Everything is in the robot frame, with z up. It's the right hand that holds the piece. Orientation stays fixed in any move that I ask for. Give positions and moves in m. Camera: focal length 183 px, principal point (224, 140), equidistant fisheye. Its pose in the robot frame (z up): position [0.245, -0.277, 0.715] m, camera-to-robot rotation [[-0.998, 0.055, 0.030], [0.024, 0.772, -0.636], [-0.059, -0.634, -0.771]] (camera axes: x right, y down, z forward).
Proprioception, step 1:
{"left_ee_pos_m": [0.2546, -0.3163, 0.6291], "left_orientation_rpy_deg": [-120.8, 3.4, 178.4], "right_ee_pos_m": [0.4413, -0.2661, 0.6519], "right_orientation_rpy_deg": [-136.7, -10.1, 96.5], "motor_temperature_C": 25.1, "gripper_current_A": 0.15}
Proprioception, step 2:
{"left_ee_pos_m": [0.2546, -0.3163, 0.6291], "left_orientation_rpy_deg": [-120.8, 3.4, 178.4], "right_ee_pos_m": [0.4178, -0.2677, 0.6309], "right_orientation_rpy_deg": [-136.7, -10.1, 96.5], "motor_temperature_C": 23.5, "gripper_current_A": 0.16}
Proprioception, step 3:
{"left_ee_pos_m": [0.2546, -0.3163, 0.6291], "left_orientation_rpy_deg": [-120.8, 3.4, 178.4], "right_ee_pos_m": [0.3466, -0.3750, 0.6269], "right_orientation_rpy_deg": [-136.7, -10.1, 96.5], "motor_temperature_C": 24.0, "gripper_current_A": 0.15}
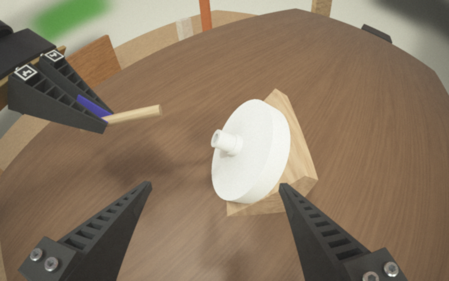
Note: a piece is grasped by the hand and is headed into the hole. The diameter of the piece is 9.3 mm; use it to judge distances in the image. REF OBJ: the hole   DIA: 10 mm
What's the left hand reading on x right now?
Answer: 0.2546
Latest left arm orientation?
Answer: [-120.8, 3.4, 178.4]
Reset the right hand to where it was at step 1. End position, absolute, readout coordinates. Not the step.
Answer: [0.4413, -0.2661, 0.6519]
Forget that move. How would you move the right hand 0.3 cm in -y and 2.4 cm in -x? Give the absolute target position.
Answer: [0.3226, -0.3780, 0.6269]
